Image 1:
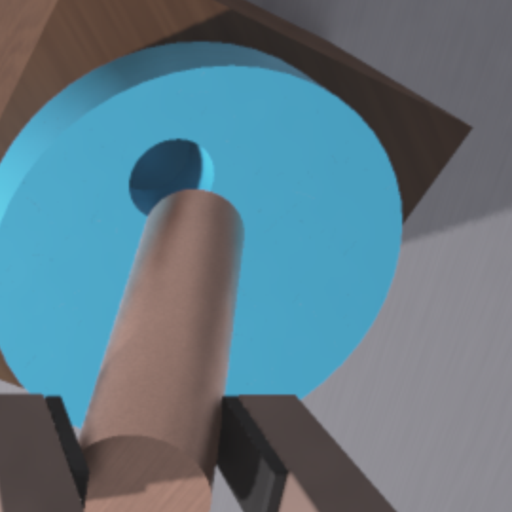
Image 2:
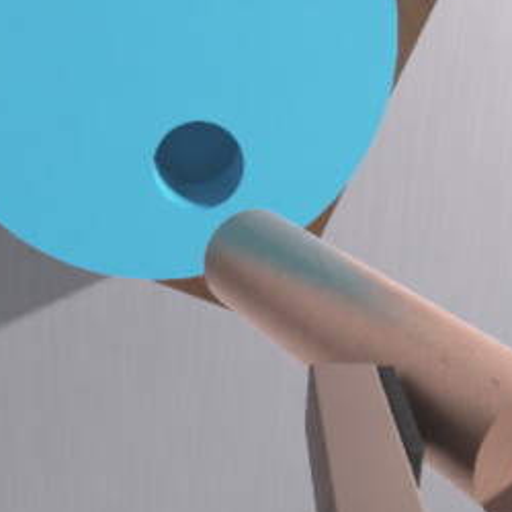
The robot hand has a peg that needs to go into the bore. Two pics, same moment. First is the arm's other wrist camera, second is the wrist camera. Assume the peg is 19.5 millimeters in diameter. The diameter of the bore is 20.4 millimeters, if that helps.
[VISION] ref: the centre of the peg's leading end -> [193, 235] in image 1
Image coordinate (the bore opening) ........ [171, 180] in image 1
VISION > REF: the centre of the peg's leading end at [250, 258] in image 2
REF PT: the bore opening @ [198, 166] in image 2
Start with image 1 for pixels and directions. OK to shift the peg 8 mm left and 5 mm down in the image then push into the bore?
No. That move goes the wrong way. Swing the peg's rear end 21° right and 2° up in the image, pivoting on its tip. Move the peg 8 mm right and 5 mm down in the image. Then slide it straight in.
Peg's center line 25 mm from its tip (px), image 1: [181, 291]
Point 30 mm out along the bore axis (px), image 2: [203, 209]
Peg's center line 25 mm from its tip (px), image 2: [312, 301]
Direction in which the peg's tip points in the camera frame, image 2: [-0.39, -0.37, 0.84]
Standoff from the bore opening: 45 mm
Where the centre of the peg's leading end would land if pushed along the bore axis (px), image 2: [236, 187]
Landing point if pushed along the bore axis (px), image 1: [139, 160]
